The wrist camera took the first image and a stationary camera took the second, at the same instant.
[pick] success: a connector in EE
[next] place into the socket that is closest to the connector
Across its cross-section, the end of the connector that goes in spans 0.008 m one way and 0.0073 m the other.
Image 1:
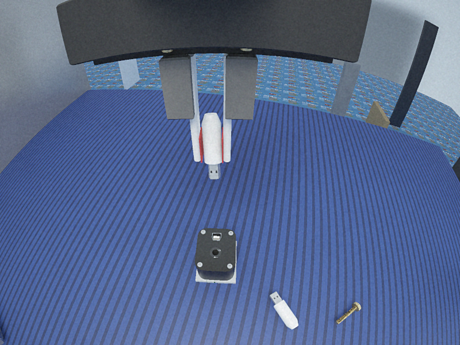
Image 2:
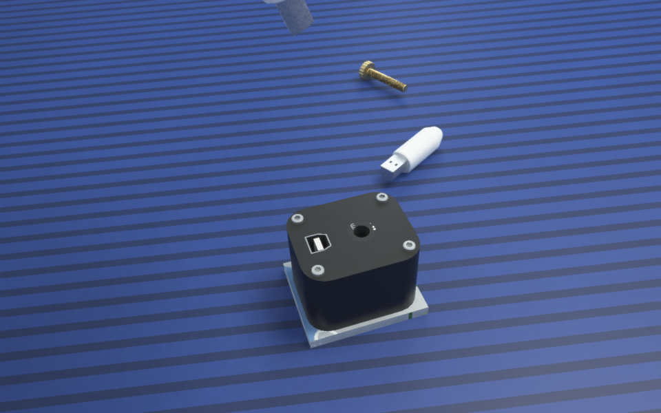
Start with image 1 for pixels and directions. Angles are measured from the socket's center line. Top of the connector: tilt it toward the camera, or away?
Toward

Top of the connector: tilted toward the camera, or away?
Away

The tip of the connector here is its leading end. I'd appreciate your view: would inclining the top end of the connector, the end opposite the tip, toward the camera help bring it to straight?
Yes

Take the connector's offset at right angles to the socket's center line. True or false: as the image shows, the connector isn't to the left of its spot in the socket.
True

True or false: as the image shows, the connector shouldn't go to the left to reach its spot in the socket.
False
